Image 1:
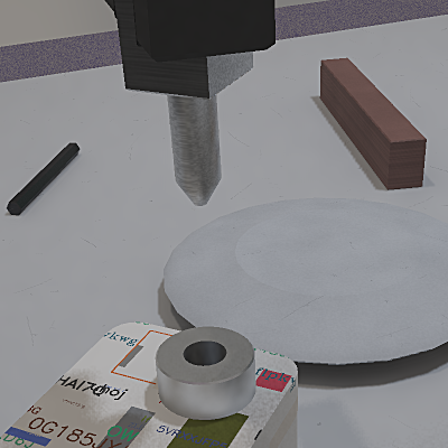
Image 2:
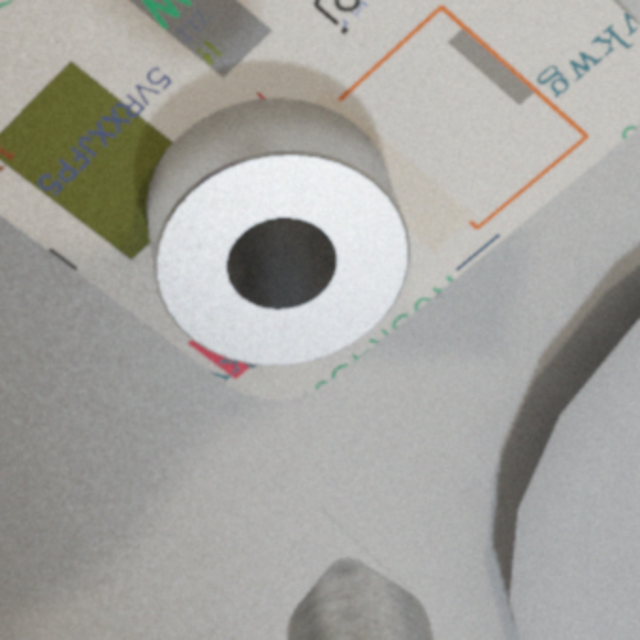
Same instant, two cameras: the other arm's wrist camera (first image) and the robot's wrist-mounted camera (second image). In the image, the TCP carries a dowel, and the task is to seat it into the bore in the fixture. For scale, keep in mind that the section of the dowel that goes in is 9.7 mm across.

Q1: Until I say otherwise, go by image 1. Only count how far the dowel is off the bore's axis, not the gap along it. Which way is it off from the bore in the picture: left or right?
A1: Right
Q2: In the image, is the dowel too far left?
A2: No
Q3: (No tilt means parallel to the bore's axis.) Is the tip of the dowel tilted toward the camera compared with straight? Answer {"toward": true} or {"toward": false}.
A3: {"toward": false}
